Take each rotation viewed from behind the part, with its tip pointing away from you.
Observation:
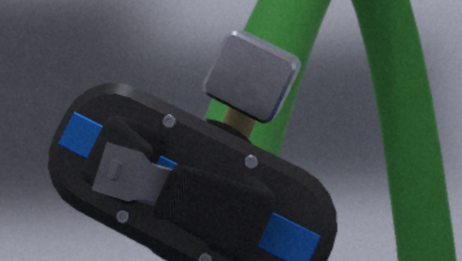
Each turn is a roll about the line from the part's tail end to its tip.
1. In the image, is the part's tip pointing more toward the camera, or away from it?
toward
